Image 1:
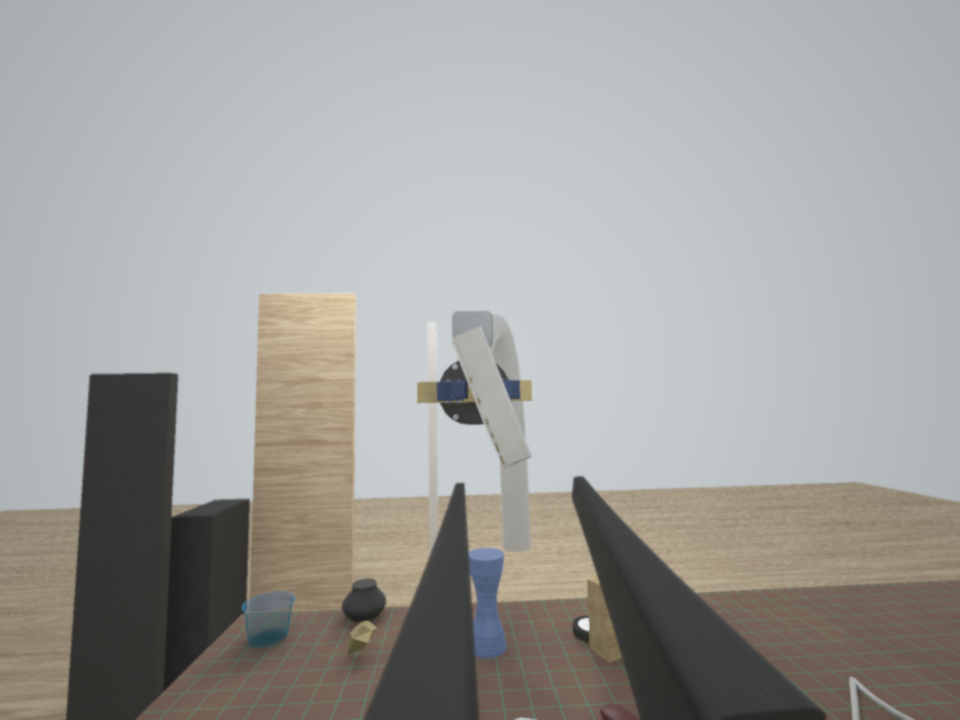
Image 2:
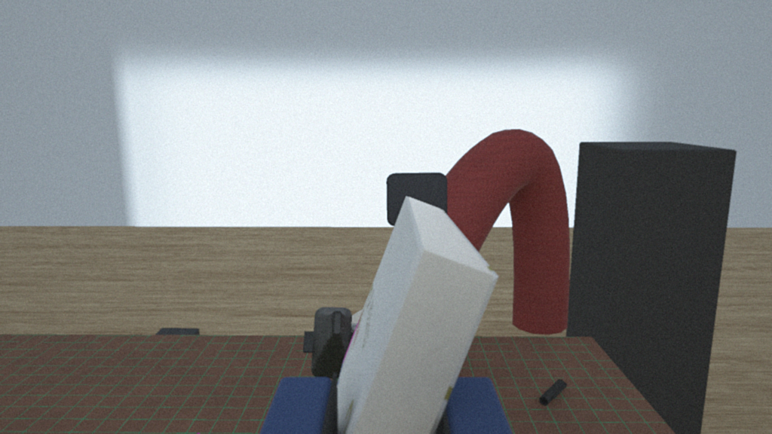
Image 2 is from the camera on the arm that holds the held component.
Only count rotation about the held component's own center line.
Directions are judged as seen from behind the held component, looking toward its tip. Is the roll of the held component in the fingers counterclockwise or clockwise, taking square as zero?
Clockwise
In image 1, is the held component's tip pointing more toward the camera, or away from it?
Toward
